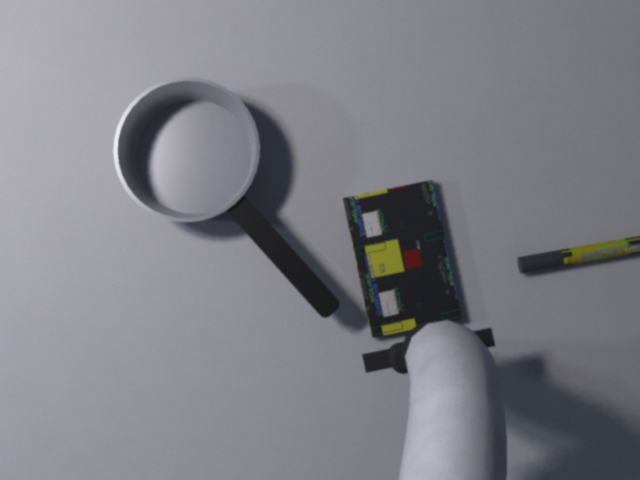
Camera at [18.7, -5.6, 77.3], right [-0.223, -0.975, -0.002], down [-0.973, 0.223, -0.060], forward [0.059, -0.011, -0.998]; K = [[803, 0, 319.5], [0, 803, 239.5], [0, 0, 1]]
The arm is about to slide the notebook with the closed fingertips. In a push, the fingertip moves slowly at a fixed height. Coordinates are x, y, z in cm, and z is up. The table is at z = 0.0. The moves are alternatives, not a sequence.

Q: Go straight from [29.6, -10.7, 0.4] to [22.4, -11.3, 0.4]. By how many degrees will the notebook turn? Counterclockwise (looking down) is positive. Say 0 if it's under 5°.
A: 8

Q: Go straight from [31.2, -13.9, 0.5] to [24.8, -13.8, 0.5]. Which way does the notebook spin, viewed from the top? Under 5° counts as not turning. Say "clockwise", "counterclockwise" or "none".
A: none

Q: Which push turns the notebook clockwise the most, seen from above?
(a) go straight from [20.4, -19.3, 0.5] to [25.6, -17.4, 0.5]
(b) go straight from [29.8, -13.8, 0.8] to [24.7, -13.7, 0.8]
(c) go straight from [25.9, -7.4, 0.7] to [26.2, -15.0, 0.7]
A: (c)

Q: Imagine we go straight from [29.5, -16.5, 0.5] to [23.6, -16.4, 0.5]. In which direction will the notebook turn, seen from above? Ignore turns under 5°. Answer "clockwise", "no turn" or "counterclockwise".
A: clockwise

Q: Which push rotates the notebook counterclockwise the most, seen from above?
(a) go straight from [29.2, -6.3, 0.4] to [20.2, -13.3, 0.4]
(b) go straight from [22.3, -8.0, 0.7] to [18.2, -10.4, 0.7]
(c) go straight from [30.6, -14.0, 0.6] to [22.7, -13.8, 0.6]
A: (b)

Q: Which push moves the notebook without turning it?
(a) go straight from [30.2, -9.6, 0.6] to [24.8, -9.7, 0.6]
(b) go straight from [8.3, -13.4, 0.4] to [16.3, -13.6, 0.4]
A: (b)
